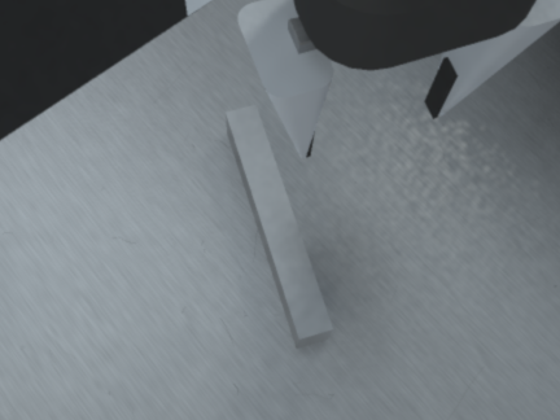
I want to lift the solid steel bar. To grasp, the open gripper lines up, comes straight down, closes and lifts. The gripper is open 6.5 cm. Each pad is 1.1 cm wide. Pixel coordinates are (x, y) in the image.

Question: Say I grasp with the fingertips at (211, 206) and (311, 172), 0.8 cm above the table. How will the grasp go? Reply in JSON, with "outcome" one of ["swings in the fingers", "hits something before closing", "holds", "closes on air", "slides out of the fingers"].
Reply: {"outcome": "holds"}
